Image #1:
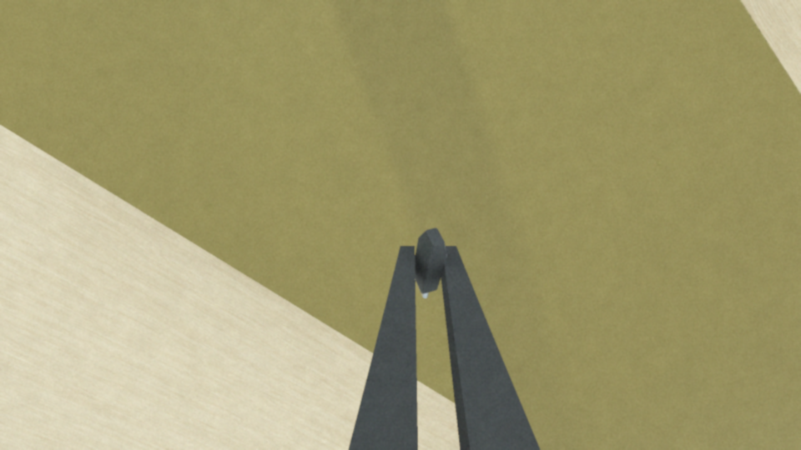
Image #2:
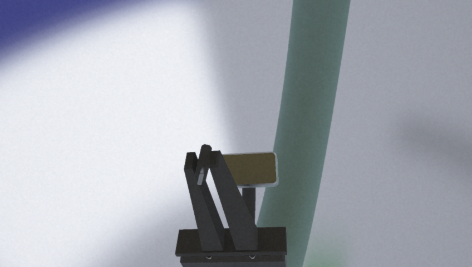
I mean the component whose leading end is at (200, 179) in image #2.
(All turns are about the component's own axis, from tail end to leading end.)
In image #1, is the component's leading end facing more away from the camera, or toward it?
Away
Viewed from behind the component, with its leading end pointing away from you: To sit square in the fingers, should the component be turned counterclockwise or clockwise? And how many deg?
Clockwise, 21°
